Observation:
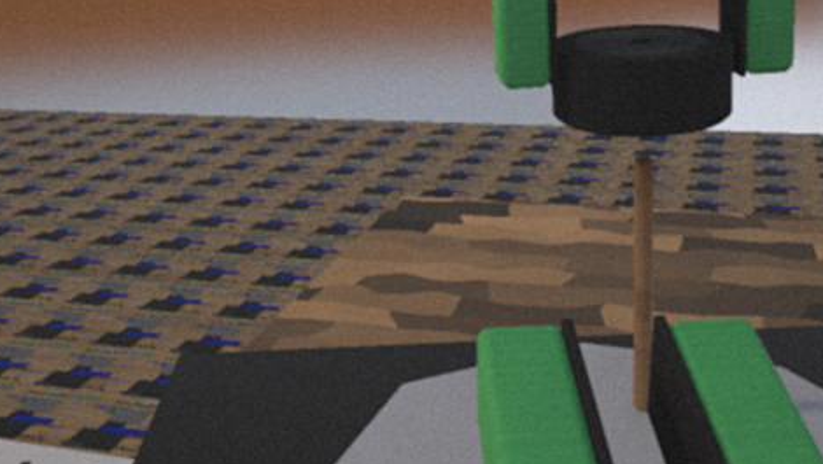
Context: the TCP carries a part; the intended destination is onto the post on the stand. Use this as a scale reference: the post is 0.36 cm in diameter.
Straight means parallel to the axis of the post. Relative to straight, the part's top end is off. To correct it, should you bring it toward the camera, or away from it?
away
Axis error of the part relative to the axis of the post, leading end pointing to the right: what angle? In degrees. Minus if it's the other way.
1
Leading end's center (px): [641, 113]
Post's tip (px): [644, 156]
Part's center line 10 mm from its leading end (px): [640, 60]
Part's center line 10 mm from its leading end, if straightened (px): [641, 59]
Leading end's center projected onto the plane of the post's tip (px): [640, 157]
